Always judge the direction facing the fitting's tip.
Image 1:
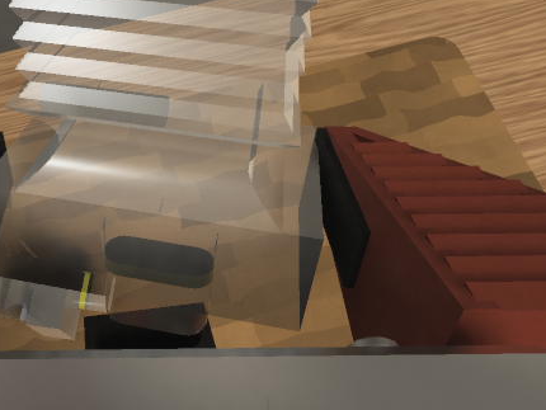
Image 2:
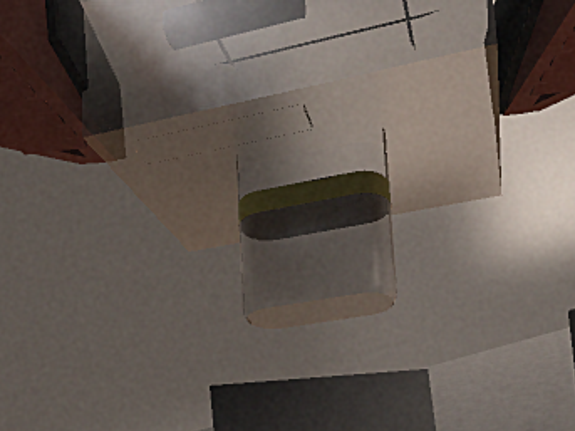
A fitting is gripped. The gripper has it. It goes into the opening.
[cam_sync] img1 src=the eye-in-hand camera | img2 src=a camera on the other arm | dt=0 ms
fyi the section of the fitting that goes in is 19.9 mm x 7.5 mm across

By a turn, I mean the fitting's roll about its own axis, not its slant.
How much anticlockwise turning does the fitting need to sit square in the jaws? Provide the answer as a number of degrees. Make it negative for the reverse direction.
-12
